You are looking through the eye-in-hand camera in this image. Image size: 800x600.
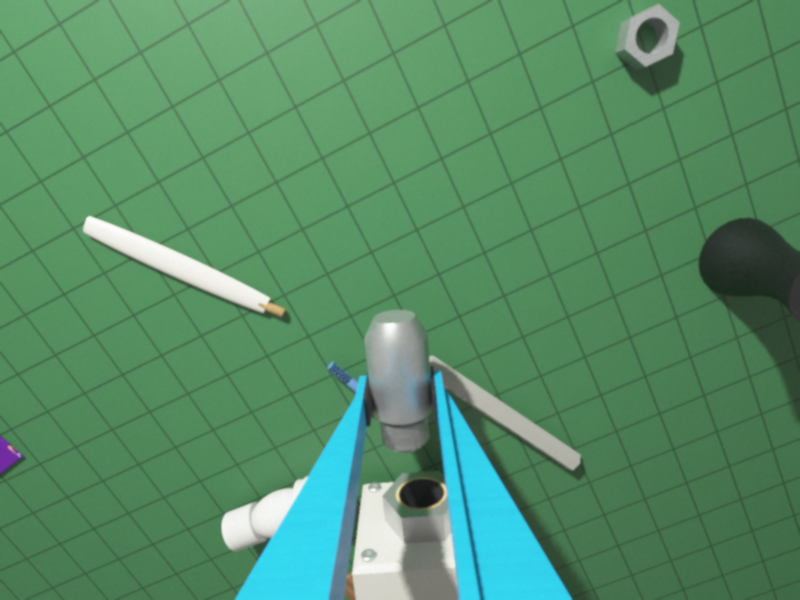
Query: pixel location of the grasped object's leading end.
[406, 443]

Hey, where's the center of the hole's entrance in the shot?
[421, 493]

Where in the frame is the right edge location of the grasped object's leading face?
[422, 441]

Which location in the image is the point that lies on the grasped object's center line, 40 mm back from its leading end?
[396, 340]

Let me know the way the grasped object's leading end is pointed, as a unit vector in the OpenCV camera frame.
[0.08, 0.95, 0.31]

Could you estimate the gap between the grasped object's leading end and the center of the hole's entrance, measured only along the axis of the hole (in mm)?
25.9 mm

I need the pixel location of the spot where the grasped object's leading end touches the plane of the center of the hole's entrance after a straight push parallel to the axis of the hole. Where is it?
[411, 503]

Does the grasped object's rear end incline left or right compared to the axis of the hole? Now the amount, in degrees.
0°

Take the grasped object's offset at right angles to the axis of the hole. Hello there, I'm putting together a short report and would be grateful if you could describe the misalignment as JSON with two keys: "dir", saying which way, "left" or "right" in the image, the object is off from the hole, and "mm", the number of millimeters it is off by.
{"dir": "left", "mm": 4.0}

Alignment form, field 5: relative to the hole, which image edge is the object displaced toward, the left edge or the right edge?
Left edge

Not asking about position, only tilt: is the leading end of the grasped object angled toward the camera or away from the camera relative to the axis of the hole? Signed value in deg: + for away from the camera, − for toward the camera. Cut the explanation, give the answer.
0

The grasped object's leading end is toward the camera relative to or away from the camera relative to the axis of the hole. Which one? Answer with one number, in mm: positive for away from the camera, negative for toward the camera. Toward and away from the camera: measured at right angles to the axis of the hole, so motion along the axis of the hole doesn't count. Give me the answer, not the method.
-5.4

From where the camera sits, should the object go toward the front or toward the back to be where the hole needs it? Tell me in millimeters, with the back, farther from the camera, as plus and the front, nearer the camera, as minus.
+5.4 mm
